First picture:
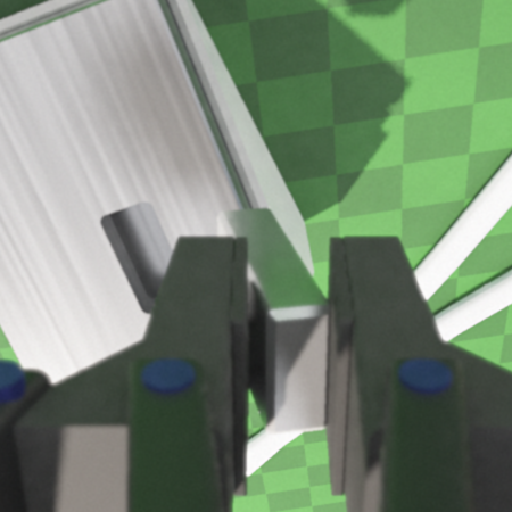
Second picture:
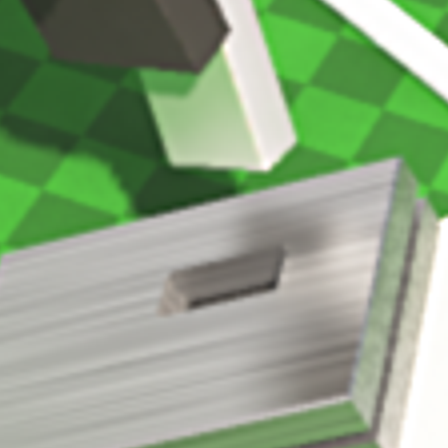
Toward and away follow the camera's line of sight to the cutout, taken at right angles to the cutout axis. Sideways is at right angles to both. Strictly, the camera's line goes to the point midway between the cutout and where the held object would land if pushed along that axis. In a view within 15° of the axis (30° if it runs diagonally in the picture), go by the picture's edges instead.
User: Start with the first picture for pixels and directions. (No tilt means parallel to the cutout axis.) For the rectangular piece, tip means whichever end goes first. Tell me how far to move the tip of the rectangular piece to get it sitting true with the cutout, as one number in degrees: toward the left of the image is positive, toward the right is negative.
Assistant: -15°
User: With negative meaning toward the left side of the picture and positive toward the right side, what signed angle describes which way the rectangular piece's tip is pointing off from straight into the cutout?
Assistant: -15°
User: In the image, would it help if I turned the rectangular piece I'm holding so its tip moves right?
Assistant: Yes
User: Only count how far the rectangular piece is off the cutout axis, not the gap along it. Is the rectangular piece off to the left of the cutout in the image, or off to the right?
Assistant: It's off to the right.
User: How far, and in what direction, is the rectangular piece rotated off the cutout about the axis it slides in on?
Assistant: 21 degrees clockwise
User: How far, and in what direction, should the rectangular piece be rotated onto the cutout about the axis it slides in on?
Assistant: 21 degrees counterclockwise
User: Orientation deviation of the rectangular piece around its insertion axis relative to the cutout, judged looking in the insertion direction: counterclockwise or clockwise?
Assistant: clockwise
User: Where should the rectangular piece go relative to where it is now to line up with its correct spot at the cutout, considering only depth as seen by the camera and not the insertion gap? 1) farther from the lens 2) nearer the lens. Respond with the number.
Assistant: 1
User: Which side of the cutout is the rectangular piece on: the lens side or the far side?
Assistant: the lens side
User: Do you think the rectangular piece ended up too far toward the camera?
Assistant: Yes
